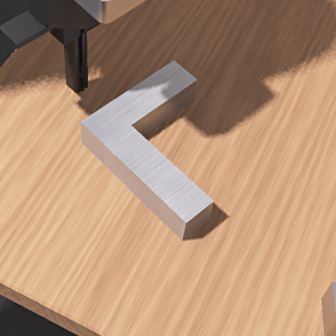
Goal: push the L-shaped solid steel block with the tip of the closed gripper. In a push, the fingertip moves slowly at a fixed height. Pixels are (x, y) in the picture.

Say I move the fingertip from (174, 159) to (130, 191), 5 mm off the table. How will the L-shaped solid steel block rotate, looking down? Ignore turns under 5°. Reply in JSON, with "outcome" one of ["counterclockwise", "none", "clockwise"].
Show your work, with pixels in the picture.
In the picture, it goes mostly left.
The center of mass is at (147, 143). Projected to the push's height, it's at (146, 150).
The push's line passes below the center of mass.
Pushing left, below the center of mass, turns it clockwise.
Answer: {"outcome": "clockwise"}
